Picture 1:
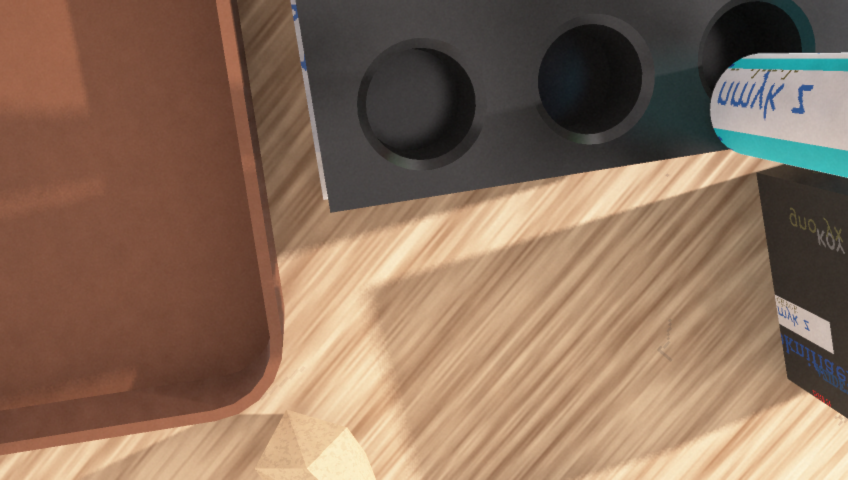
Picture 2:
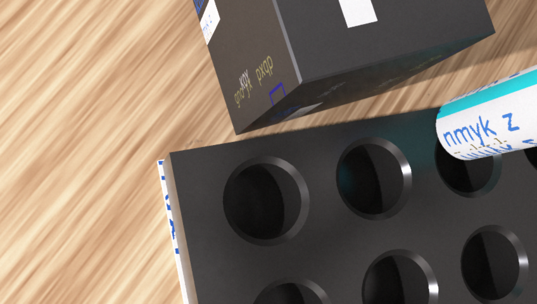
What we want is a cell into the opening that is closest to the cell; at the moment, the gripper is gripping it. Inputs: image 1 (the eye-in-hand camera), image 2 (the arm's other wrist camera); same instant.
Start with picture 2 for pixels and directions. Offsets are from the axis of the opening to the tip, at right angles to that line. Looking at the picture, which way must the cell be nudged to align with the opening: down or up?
Down
